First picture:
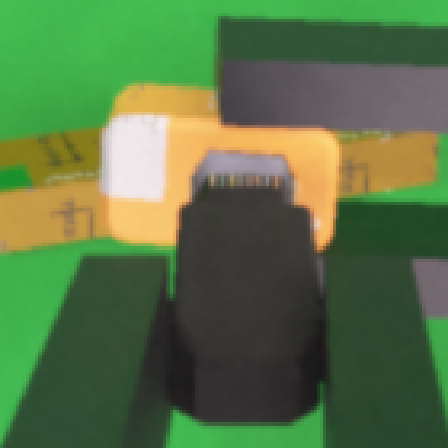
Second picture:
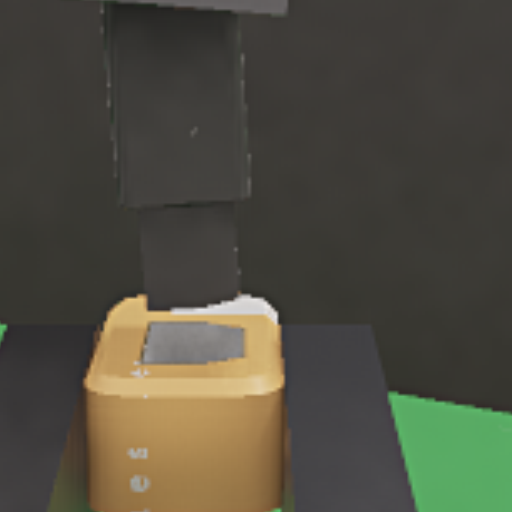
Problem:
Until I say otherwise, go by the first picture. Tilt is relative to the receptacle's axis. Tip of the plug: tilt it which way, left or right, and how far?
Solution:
3° to the right

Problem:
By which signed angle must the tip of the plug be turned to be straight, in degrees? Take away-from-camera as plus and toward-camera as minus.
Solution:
+4°

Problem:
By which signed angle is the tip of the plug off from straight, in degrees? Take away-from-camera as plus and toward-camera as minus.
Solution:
-4°
